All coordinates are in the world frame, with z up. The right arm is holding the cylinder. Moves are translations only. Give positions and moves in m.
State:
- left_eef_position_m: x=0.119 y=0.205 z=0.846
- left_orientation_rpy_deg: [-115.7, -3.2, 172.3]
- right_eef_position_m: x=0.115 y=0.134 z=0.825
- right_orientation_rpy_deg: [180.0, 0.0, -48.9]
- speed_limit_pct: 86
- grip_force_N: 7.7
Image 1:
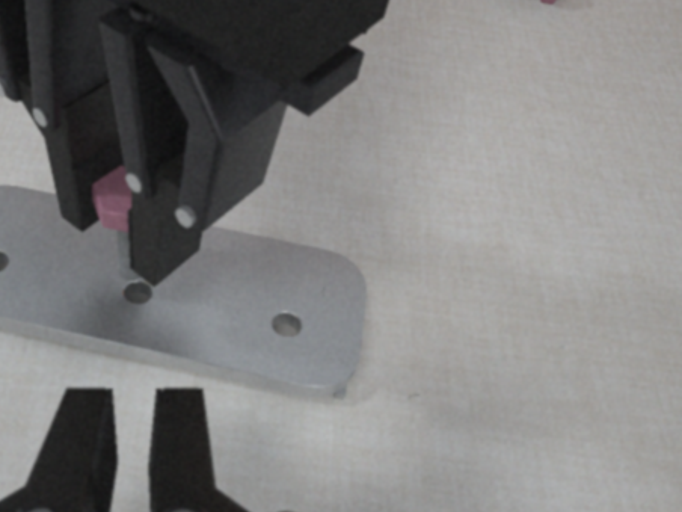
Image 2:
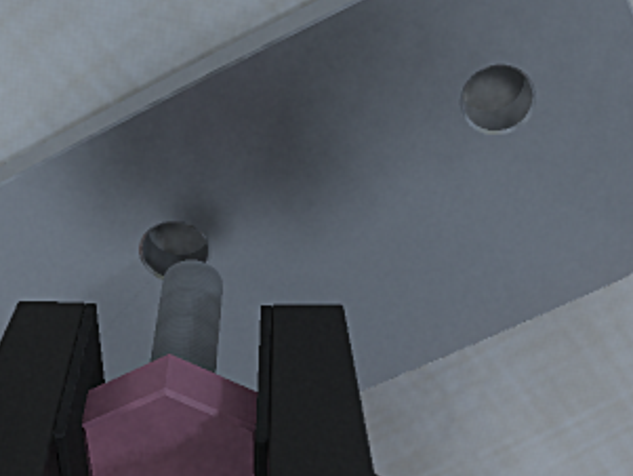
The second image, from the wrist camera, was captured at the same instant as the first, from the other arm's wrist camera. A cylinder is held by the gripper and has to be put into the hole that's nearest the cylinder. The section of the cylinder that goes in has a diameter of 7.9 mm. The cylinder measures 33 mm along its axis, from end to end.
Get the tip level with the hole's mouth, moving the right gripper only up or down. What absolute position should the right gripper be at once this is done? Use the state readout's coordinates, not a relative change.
x=0.115 y=0.134 z=0.818
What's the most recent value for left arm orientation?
[-115.7, -3.2, 172.3]
